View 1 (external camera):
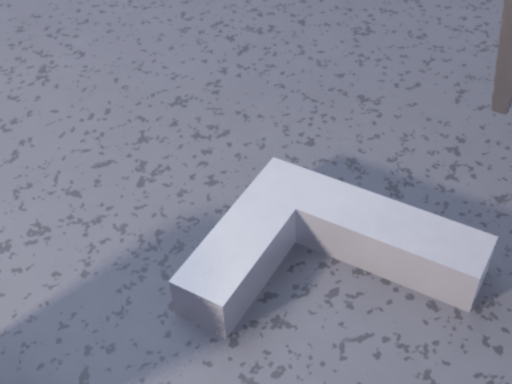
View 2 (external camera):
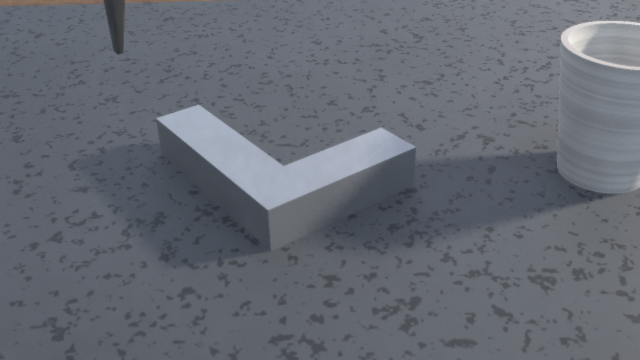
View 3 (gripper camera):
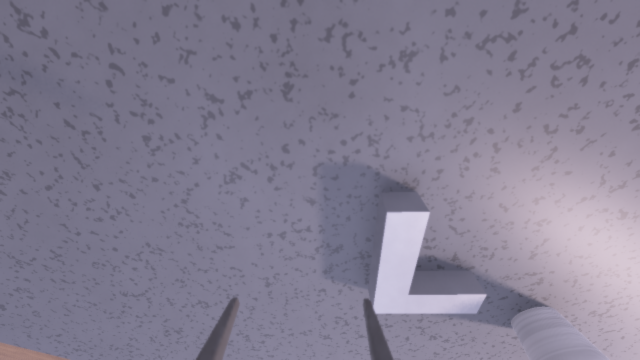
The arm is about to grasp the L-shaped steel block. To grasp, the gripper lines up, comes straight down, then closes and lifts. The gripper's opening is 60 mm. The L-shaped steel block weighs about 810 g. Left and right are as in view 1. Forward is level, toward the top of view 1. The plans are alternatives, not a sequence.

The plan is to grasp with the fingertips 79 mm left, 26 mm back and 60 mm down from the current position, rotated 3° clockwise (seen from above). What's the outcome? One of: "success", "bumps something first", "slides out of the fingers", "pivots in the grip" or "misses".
success

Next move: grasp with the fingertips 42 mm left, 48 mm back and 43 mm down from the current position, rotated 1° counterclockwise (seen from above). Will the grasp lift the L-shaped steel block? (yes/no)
no

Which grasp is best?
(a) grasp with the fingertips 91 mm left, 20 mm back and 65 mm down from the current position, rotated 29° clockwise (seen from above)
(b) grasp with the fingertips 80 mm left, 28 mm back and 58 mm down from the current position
(b)

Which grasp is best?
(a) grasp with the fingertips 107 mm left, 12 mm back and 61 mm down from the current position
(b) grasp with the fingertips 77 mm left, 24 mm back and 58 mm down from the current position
(b)

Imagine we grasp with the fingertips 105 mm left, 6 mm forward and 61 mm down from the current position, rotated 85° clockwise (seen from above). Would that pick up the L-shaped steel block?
No

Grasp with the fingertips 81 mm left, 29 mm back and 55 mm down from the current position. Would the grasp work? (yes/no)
yes

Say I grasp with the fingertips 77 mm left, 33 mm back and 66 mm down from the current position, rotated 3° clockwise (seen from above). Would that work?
Yes

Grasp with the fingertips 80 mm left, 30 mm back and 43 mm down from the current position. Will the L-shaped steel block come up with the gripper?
No.

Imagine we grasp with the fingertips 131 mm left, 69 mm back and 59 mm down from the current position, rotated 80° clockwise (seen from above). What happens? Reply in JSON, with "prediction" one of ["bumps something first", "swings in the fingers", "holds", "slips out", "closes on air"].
{"prediction": "swings in the fingers"}

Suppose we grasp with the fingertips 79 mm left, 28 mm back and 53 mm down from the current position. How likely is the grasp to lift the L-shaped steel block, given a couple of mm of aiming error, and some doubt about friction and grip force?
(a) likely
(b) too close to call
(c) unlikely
b
